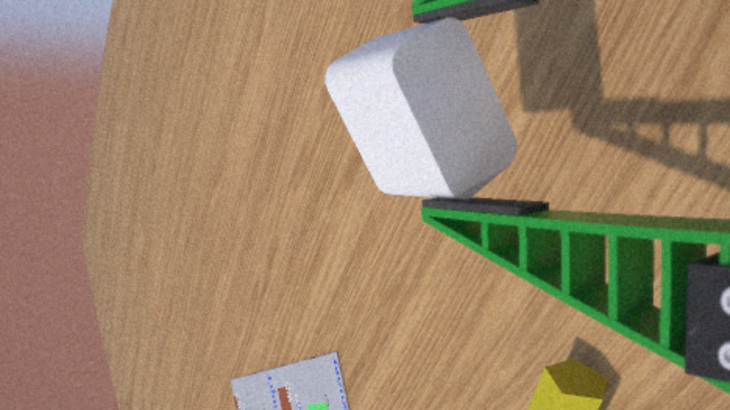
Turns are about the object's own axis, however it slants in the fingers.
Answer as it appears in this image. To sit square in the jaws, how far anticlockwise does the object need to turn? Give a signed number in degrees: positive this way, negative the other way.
-28
